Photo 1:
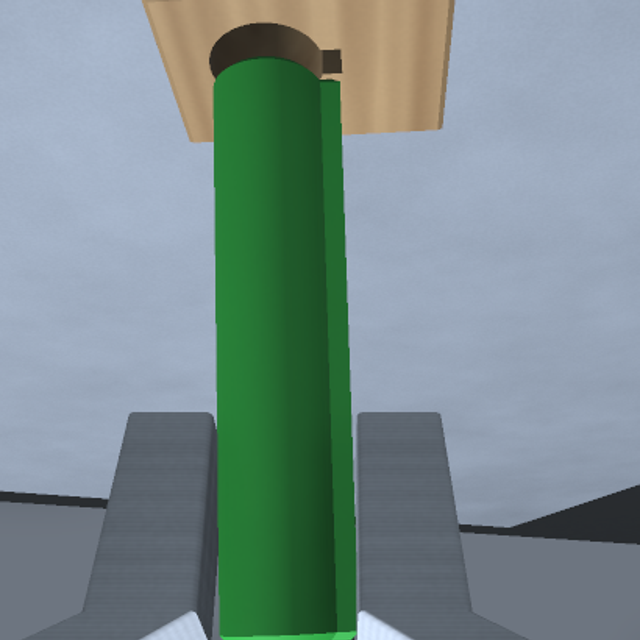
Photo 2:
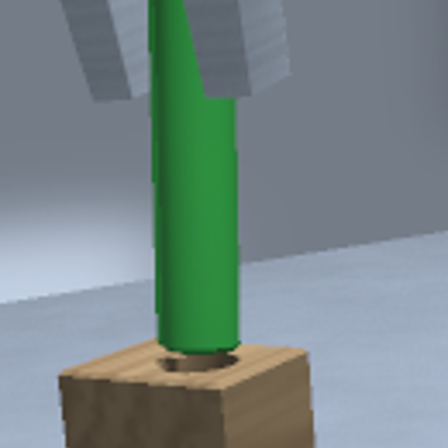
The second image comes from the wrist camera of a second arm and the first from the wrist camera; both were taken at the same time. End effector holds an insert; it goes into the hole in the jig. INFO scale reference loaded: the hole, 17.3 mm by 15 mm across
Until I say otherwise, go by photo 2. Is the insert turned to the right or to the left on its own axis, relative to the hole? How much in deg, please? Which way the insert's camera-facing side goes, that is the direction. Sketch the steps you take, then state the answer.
Across its tip, its midline runs from (172, 347) to (232, 352)
Matched to the hole, that would run from (170, 348) to (233, 352)
So it's rolled about 3° to the left
=> left, 3°
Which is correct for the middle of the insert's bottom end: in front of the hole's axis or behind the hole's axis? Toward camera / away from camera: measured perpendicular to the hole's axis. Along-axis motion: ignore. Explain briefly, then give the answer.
Photo 2: tip at (201, 350), hole at (199, 362)
Photo 1: tip at (267, 84), hole at (266, 65)
Let g be the gap along the axis, d the offset away from photo 2's camera, and s the offset to the right in photo 2
s ≈ 0.6 mm
In photo 2 it looks 2.3 mm out along the axis: 0.97 g + 0.23 d = 2.3
In photo 1 it looks 0.1 mm across the axis (right is positive): 0.7 d - 0.71 s = 0.1
Solving: g = 2.2 mm, d = 0.8 mm
=> behind
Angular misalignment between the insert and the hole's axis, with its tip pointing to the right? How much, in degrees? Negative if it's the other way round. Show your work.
Tip at (201, 350)
50 mm back along its center line: (195, 75)
If it were straight, that would be at (175, 74)
The difference has a component of 20.2 px to the right
At about 5.63 px/mm, that's 20.2 / 5.63 = 3.6 mm
Its tail end leans asin(3.6 / 50) = 4° that way, so its tip points to the left
=> -4
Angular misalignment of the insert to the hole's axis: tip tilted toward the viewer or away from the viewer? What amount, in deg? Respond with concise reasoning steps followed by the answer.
If it were straight, the insert would be seen about 77° from end-on
It's seen about 83° from end-on
Its tail end leans 83 - 77 = 6° away from the viewer, so its tip points toward the viewer
=> toward, 6°
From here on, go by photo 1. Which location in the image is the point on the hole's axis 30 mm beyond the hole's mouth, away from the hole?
(268, 272)
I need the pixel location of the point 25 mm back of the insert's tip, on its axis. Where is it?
(271, 265)
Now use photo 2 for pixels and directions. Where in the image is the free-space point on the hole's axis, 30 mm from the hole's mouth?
(184, 200)
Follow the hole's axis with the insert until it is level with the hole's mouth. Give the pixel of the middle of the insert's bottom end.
(202, 361)
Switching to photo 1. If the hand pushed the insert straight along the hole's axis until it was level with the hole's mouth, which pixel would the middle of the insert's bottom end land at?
(267, 70)
